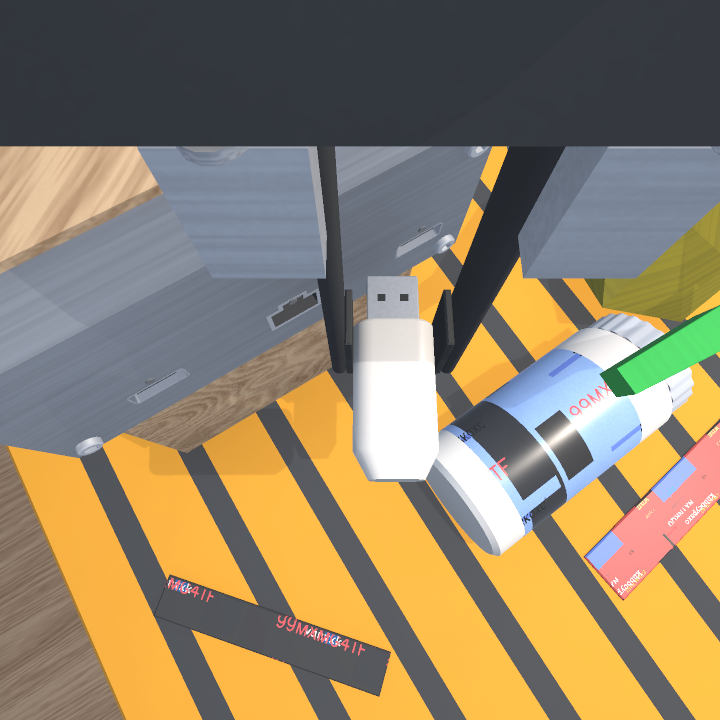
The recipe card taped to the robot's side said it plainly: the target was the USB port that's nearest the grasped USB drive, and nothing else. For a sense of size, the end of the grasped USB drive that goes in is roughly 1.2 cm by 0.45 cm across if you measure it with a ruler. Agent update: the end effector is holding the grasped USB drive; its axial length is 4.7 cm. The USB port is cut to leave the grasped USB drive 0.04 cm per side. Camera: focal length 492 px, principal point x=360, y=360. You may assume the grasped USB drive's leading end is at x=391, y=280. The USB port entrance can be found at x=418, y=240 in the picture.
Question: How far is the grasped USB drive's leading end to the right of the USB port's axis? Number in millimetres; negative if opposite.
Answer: -10.8

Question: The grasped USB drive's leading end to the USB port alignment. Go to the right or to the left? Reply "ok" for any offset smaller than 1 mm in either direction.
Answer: right

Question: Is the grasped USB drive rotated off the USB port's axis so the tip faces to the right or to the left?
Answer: right

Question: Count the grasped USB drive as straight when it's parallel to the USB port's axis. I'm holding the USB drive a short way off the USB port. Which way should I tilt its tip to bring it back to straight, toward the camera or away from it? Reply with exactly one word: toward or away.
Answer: toward

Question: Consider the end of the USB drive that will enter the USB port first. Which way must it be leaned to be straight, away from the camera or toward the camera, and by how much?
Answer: Toward the camera, 15°

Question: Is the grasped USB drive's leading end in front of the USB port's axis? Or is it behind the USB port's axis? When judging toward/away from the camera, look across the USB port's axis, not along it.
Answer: in front

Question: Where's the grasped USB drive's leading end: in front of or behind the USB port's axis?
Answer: in front
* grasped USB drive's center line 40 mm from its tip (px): x=395, y=447
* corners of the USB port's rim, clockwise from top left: x=398, y=247, x=441, y=222, x=438, y=234, x=396, y=257
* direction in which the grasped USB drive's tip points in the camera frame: [0.00, -0.94, 0.33]
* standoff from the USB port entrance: 5.7 mm
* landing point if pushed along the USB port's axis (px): x=378, y=262
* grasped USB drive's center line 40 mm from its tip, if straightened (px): x=490, y=420
